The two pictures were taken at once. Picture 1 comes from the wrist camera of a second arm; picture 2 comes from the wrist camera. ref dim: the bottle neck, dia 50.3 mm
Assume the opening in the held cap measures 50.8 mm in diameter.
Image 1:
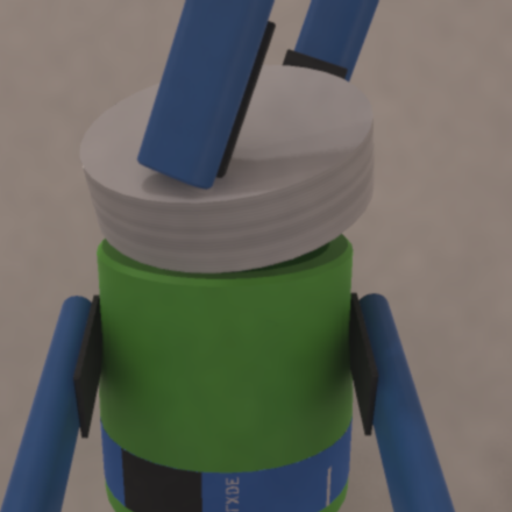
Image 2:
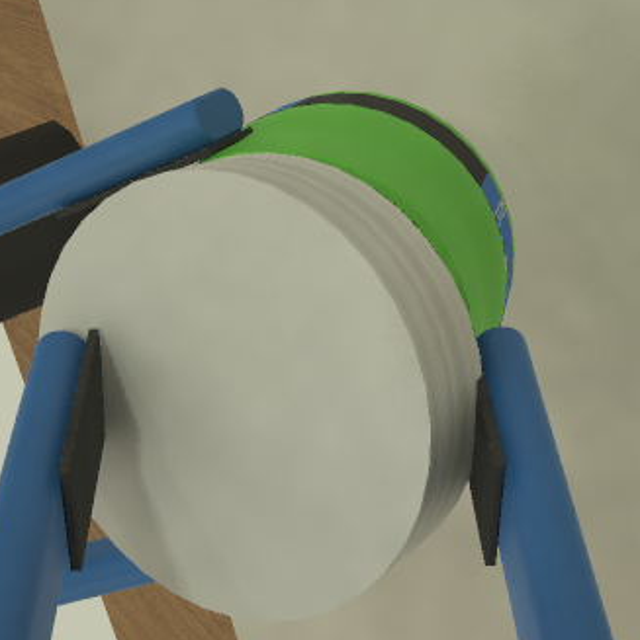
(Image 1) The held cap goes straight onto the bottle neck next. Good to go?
Not yet. Tilt the held cap's back end 7° right and 17° farther from the camera, pivoting on its leading end. Move the held cap 2 mm left and 2 mm closer to the camera. Then push it straight on.
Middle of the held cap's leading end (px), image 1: (234, 191)
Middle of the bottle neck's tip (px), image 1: (224, 240)
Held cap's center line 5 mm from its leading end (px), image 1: (230, 169)
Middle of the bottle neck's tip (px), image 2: (279, 342)
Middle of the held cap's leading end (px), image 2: (283, 371)
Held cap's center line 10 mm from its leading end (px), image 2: (238, 393)
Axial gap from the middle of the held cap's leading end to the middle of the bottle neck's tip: 9 mm
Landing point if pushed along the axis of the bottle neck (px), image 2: (298, 350)
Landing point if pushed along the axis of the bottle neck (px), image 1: (234, 237)
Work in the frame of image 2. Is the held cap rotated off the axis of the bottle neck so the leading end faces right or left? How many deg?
Right, 19°
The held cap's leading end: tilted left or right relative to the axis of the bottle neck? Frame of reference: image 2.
Right
